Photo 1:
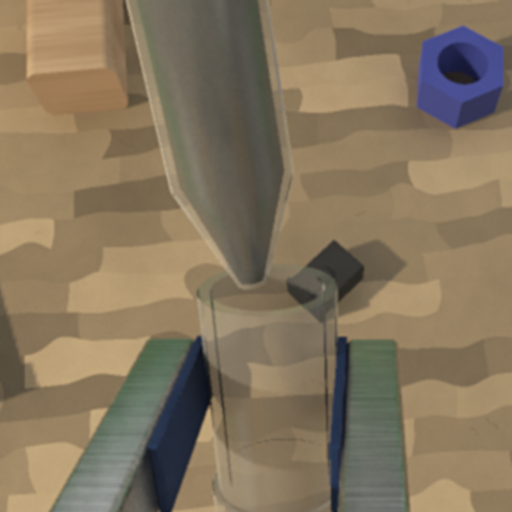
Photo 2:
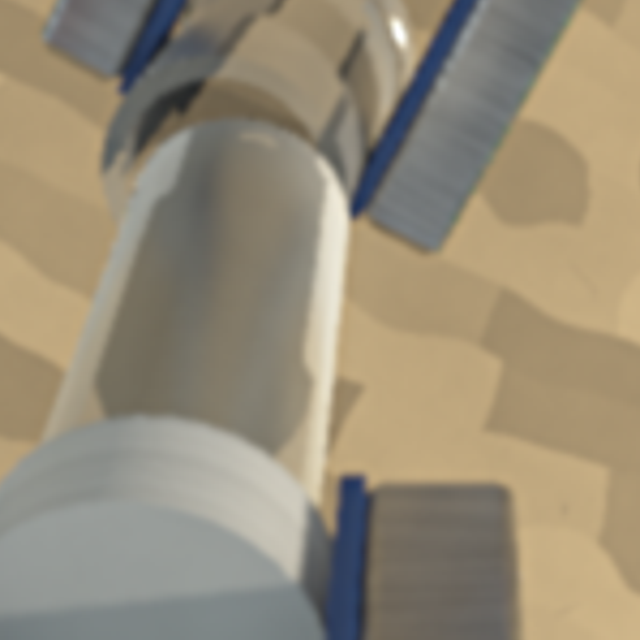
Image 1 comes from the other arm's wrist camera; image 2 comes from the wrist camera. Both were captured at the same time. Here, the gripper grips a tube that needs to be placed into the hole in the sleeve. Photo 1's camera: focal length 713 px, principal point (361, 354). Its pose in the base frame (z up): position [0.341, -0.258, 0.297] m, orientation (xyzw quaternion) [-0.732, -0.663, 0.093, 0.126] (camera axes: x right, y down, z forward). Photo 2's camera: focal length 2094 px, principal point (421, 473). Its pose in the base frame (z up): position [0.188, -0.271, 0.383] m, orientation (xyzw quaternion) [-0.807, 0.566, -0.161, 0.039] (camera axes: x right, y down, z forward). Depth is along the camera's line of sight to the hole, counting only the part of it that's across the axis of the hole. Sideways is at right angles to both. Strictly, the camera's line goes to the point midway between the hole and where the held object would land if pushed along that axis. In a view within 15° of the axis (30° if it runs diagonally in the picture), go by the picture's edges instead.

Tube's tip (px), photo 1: (252, 283)
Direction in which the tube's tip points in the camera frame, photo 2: [0.01, -0.47, 0.88]
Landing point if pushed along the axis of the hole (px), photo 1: (253, 297)
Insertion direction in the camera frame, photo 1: [0.00, 0.89, 0.46]
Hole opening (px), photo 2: (223, 178)
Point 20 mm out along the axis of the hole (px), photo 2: (186, 239)
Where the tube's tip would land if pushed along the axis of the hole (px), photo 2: (259, 149)
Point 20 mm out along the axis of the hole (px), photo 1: (261, 189)
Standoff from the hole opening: 3 mm
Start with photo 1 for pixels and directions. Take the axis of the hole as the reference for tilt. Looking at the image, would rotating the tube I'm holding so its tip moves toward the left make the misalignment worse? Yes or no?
No
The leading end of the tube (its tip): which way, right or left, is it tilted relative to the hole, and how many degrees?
Right, 6°
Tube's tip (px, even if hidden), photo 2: (254, 157)
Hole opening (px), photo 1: (267, 287)
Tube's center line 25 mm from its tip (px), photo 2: (234, 242)
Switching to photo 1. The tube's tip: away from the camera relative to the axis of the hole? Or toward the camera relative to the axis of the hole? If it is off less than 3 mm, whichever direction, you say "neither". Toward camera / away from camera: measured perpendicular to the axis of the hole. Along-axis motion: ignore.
Toward
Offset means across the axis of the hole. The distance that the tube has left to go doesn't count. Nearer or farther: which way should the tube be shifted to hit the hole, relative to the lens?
Farther
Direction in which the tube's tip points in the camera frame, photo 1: [0.10, 0.87, 0.47]
